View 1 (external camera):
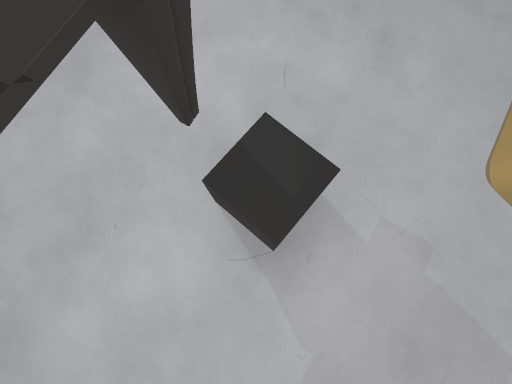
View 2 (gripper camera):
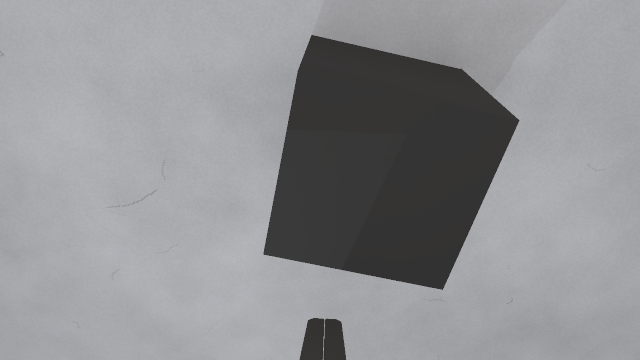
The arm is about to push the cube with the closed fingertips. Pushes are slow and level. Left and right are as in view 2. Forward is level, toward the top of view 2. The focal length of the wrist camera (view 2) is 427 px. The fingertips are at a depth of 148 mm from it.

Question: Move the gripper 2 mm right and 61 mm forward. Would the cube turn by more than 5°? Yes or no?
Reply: Yes
